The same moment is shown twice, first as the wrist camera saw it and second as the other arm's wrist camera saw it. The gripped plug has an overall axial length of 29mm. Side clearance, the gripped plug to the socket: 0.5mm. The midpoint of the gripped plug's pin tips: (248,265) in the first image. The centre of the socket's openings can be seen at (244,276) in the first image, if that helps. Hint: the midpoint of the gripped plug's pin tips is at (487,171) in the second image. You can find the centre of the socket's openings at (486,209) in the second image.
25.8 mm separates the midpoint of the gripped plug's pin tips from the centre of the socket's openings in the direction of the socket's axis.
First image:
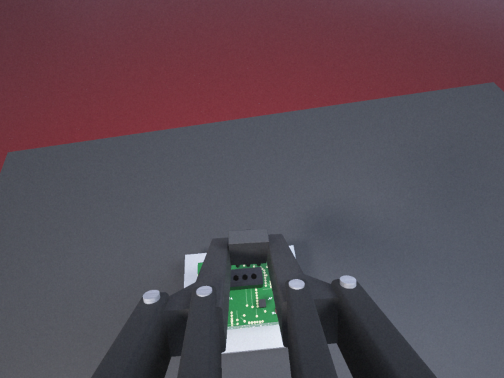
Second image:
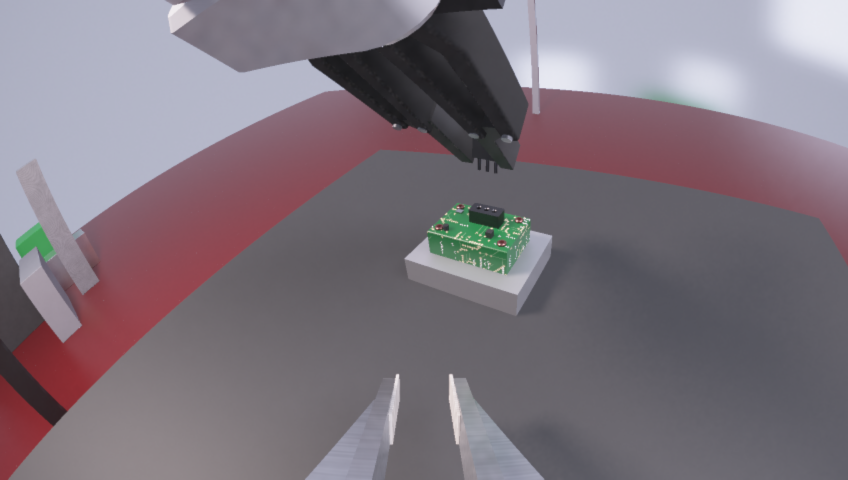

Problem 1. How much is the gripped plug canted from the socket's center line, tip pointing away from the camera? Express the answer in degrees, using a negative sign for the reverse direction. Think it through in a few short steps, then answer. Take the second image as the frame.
If it were straight, the gripped plug would be seen about 65° from end-on
It's seen about 70° from end-on
Its tail end leans 70 - 65 = 5° away from the camera, so its tip points towards the camera
Final answer: -5
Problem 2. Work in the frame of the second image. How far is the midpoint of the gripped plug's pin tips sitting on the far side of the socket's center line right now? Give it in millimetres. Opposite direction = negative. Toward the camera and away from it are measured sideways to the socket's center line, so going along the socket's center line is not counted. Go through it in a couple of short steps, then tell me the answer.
The second image: tip at (487,171), socket at (486,209)
The first image: tip at (248,265), socket at (244,276)
Let g be the gap along the axis, d the offset away from the second image's camera, and s the offset to the right in the second image
s ≈ 1.5 mm
In the second image it looks 21.1 mm out along the axis: 0.86 g + 0.51 d = 21.1
In the first image it looks 5.2 mm out along the axis: 0.25 g + 0.88 d + 0.39 s = 5.2
Solving: g = 25.8 mm, d = -2.1 mm
Final answer: -2.1
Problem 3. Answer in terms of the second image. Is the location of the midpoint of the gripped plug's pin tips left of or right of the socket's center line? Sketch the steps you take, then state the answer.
Tip at (487,171), socket at (486,209)
Gap along the axis ≈ 25.8 mm
Pushed straight in, it lands at (489,211)
Its miss has a component of 2.6 px right
Scale that way ≈ 1.69 px/mm
Offset = 2.6 / 1.69 = 1.5 mm
Final answer: right
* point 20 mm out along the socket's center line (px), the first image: (243,266)
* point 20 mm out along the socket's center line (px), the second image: (485,179)
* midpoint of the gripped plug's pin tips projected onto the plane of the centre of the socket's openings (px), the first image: (249,278)
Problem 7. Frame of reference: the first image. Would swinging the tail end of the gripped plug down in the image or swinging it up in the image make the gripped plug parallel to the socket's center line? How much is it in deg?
6° down
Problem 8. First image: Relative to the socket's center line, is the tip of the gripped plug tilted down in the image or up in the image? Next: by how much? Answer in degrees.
6° down
